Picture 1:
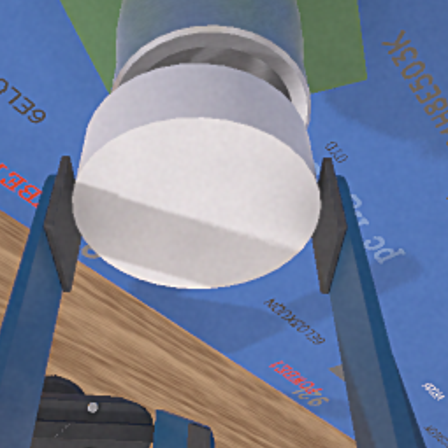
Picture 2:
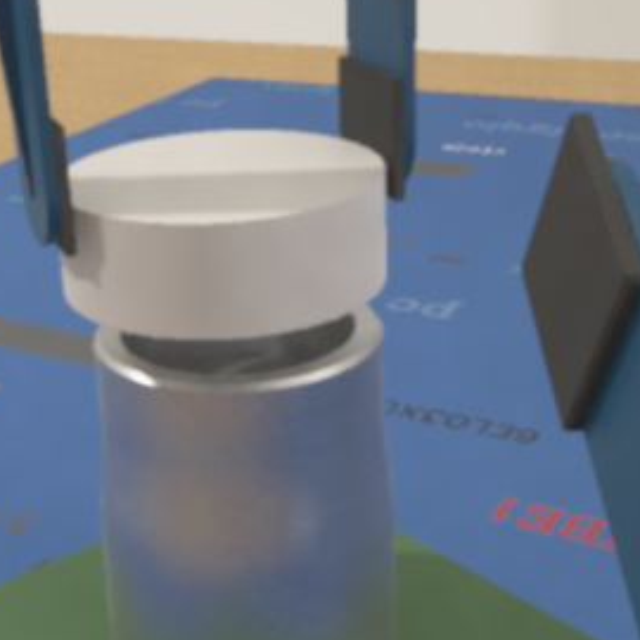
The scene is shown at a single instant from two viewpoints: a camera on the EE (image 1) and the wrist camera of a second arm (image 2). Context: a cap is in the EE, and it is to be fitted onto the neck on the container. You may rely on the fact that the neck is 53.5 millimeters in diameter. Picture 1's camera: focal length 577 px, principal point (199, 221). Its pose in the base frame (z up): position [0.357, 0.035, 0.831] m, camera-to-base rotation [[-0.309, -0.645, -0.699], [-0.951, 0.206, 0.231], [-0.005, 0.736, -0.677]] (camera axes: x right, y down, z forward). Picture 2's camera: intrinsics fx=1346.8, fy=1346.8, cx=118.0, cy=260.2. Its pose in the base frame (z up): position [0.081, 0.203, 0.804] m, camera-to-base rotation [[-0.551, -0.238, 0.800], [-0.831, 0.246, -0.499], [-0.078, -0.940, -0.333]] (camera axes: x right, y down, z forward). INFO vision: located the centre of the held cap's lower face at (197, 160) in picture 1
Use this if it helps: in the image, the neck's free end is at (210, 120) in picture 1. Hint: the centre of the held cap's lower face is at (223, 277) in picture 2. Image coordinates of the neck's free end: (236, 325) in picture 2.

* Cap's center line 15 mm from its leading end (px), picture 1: (196, 201)
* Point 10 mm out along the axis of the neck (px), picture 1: (210, 144)
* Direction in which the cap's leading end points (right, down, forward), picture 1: [0.01, -0.74, 0.68]
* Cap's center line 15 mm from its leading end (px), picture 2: (219, 198)
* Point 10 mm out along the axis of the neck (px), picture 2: (233, 275)
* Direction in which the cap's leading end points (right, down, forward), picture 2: [0.08, 0.94, 0.33]
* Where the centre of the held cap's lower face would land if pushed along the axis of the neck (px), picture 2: (226, 336)
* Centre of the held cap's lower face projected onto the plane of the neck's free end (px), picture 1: (197, 132)
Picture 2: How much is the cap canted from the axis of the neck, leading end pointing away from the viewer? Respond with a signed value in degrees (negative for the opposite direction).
0
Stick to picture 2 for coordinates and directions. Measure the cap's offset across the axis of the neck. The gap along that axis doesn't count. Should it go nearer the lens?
No
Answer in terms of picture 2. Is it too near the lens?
Yes
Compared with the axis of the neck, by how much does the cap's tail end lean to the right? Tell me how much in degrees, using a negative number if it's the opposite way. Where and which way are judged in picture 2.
0
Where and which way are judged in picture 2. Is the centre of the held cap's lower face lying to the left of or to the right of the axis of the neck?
Left
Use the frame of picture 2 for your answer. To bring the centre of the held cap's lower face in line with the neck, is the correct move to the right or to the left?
Right
